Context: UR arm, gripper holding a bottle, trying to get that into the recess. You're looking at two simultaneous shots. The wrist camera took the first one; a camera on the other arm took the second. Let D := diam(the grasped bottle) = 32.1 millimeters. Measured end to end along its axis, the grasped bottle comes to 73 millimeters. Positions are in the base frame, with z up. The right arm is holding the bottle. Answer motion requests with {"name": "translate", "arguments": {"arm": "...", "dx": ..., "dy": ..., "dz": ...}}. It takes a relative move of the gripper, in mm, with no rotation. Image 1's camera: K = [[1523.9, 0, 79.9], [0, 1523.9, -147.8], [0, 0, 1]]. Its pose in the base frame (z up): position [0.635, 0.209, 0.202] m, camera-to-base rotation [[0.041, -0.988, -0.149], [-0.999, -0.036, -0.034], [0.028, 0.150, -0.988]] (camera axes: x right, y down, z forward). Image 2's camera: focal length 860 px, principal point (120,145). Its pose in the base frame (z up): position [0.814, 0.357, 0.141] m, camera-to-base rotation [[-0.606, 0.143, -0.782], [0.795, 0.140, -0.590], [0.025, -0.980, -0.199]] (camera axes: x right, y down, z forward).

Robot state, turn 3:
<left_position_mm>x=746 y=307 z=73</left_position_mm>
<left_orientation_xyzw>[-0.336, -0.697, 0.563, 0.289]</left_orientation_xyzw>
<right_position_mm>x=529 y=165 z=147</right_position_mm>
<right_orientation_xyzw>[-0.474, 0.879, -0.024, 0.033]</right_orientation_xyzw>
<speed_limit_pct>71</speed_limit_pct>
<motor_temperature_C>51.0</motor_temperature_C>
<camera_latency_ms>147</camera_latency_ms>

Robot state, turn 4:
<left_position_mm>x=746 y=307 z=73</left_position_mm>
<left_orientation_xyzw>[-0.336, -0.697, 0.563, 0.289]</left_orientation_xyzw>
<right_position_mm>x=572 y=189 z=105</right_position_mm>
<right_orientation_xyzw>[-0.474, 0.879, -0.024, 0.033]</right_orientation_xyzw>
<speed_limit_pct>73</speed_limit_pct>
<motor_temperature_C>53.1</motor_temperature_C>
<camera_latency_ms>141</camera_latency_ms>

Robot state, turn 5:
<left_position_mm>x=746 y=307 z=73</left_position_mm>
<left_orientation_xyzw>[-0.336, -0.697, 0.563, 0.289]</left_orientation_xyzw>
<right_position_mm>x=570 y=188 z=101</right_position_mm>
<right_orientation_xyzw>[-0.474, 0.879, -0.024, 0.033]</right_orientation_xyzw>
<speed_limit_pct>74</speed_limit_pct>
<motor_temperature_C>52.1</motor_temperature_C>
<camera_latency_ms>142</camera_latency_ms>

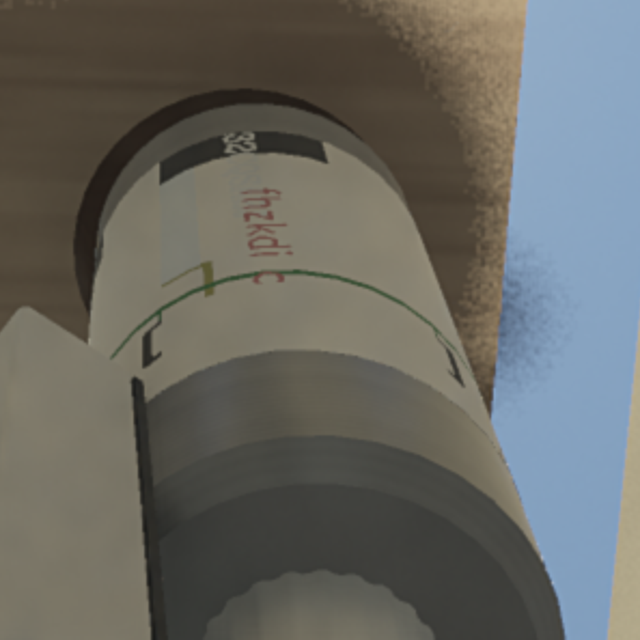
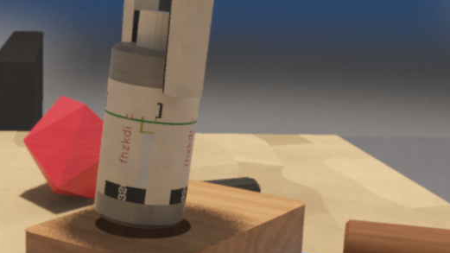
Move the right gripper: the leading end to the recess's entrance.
{"name": "translate", "arguments": {"arm": "right", "dx": -2, "dy": 1, "dz": -3}}
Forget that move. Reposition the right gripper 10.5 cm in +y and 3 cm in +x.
{"name": "translate", "arguments": {"arm": "right", "dx": 30, "dy": 105, "dz": 0}}
